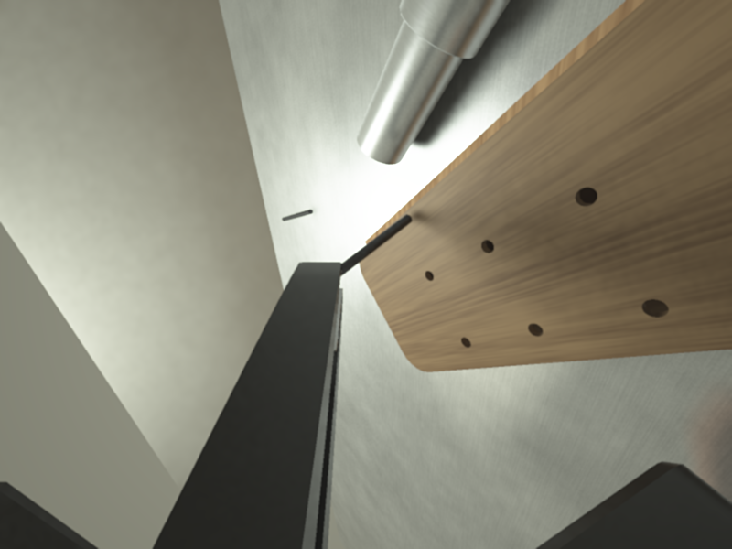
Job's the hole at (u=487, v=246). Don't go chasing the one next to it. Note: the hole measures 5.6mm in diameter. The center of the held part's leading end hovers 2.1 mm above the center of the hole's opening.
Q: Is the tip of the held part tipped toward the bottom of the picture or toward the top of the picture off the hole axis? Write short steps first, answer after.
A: Tip at [409, 217]
30 mm back along its center line: [363, 253]
If it were straight, that would be at [361, 235]
The difference has a component of 16.2 px toward the bottom of the picture
At about 2.3 px/mm, that's 16.2 / 2.3 = 7.0 mm
Its back end leans asin(7.0 / 30) = 13° that way, so its tip points toward the top of the picture
Final answer: up
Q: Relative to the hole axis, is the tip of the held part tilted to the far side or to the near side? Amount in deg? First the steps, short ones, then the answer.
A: If it were straight, the held part would be seen about 45° from end-on
It's seen about 58° from end-on
Its back end leans 58 - 45 = 13° to the far side, so its tip points to the near side
Final answer: near side, 13 degrees
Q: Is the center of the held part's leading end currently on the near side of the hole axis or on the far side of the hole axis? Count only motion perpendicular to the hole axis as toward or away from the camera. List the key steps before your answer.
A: Tip at [409, 217], hole at [487, 246]
Gap along the axis ≈ 2.1 mm
Pushed straight in, it lands at [412, 216]
Its miss has a component of 56.5 px to the far side
Scale that way ≈ 1.81 px/mm
Offset = 56.5 / 1.81 = 31.2 mm
Final answer: far side
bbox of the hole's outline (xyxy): [481, 239, 494, 253]
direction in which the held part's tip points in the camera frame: [0.74, -0.59, 0.33]
